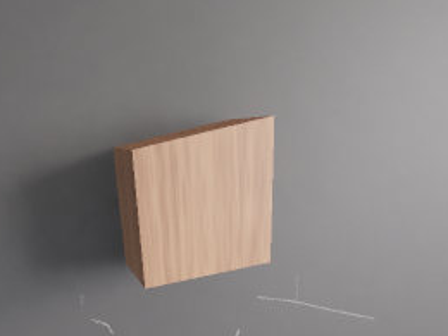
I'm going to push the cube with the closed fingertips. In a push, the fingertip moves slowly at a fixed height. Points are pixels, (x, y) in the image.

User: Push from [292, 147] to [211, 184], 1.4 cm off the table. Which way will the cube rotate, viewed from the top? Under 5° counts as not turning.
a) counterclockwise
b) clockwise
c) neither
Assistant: c
